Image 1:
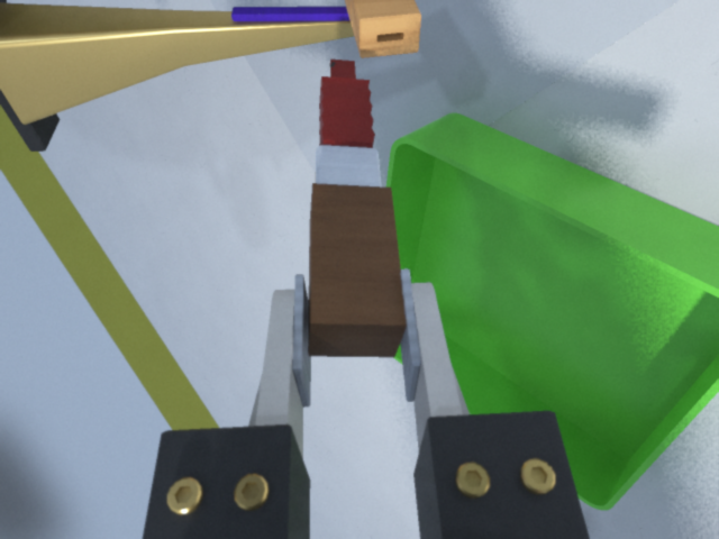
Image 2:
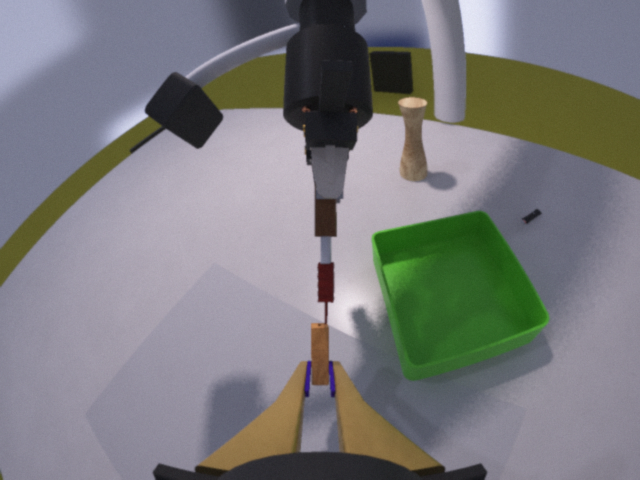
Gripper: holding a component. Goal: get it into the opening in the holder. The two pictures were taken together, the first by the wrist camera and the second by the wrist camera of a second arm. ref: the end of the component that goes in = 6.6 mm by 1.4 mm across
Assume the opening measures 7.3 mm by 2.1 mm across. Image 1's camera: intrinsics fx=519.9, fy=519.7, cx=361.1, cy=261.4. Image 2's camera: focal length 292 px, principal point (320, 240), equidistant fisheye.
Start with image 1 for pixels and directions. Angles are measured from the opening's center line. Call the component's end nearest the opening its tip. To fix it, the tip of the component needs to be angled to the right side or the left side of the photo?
It needs to be angled to the left side.
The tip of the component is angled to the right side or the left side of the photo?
It is angled to the right side.
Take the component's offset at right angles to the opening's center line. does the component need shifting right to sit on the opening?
yes
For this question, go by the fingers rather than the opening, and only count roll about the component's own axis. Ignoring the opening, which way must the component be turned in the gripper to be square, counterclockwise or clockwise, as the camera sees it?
It must be turned counterclockwise in the gripper.
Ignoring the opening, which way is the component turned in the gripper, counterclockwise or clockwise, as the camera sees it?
It's turned clockwise in the gripper.
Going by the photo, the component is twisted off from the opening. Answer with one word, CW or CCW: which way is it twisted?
CW
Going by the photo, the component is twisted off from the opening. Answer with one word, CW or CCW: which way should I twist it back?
CCW
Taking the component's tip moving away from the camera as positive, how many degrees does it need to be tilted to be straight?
-2°
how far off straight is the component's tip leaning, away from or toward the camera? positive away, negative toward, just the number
+2°
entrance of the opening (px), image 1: (390, 37)
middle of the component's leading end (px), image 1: (342, 62)
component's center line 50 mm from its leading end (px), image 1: (348, 199)
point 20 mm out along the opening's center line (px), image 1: (405, 81)
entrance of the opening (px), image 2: (319, 325)
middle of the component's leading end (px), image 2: (326, 323)
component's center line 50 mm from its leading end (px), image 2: (326, 239)
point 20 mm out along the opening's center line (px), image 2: (319, 294)
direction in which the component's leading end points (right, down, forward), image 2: [0.00, 1.00, 0.00]
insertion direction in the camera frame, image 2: [0.00, 0.99, -0.11]
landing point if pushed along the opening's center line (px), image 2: (326, 329)
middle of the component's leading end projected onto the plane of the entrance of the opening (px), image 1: (340, 54)
